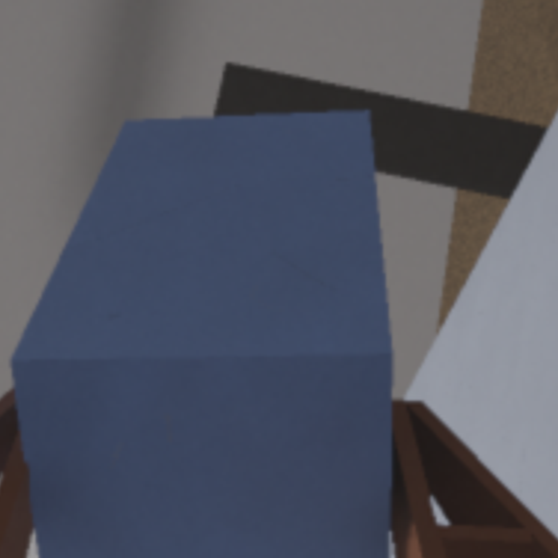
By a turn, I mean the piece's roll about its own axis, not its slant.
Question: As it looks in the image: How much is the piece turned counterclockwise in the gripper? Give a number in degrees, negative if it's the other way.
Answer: 5
